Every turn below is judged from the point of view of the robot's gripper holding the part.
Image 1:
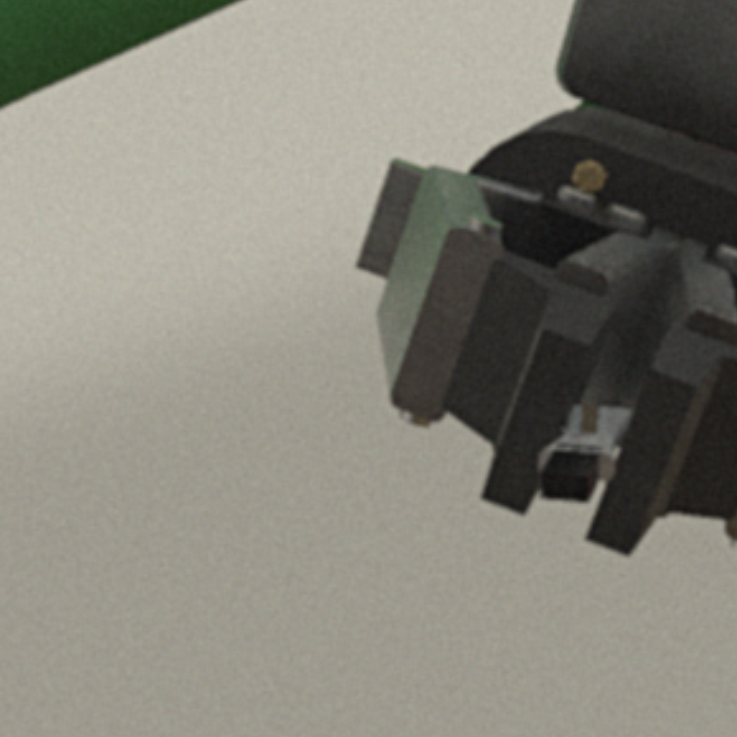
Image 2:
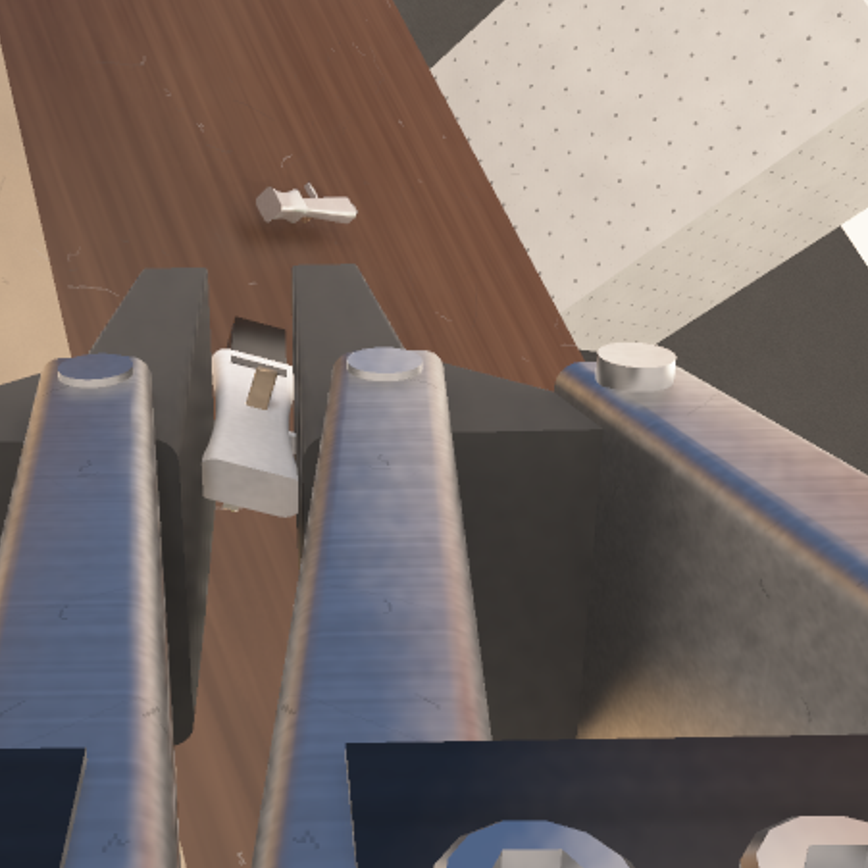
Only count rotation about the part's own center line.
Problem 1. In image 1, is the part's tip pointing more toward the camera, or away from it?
Toward

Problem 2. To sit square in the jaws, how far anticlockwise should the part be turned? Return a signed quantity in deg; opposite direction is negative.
+17.0
